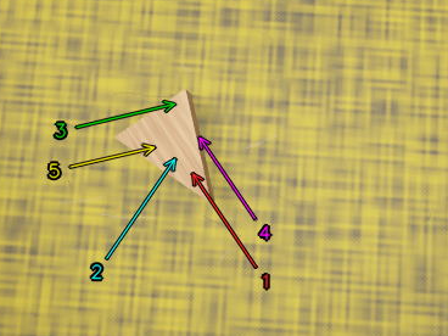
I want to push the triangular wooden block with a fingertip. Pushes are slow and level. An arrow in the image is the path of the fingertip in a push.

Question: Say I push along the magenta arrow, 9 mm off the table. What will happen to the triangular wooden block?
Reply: It slides along with almost no turn.
